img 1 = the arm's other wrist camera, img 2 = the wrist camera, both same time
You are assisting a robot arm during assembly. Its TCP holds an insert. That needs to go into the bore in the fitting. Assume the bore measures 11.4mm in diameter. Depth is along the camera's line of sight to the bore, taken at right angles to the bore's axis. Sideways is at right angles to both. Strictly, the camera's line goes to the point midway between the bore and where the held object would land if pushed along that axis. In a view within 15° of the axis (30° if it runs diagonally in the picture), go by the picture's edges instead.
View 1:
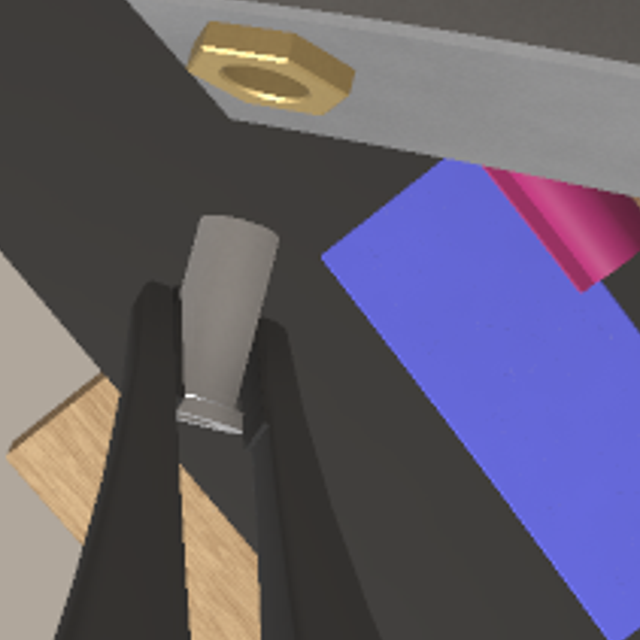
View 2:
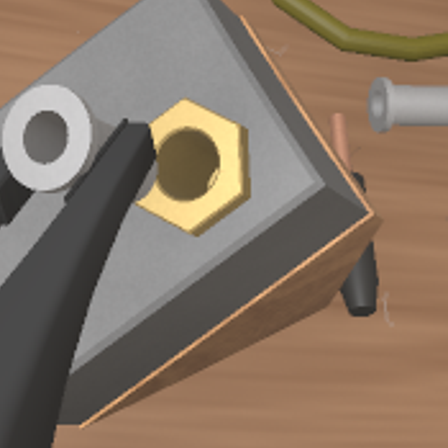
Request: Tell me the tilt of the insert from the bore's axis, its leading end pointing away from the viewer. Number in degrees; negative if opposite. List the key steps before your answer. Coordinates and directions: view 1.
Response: If it were straight, the insert would be seen about 79° from end-on
It's seen about 77° from end-on
Its back end leans 79 - 77 = 2° toward the viewer, so its leading end points away from the viewer
So: 2

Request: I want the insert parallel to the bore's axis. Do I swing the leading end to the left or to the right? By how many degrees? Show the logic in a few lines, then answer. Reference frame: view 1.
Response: Leading end at [240, 228]
20 mm back along its center line: [197, 388]
If it were straight, that would be at [195, 387]
The difference has a component of 1.7 px to the right
At about 8.42 px/mm, that's 1.7 / 8.42 = 0.2 mm
Its back end leans asin(0.2 / 20) = 1° that way, so its leading end points to the left
So: right, 1°

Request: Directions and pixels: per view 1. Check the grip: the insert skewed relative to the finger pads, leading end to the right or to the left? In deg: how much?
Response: 0°

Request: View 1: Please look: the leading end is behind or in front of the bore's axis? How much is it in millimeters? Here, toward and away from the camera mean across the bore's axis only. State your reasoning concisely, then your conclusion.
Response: View 1: leading end at [240, 228], bore at [265, 84]
View 2: leading end at [127, 169], bore at [185, 164]
Let g be the gap along the axis, d the offset away from view 1's camera, and s the offset to the right in view 1
s ≈ 1.8 mm
In view 1 it looks 17.6 mm out along the axis: 0.95 g + 0.3 d = 17.6
In view 2 it looks 4.7 mm across the axis (down is positive): -0.76 d + 0.65 s = 4.7
Solving: g = 20.0 mm, d = -4.6 mm
So: in front, 4.6 mm
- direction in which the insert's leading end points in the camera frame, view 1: [0.27, -0.96, 0.11]
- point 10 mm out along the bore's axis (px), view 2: [160, 150]
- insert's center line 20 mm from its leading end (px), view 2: [59, 142]
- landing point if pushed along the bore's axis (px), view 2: [180, 195]
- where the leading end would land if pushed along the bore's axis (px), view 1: [281, 77]
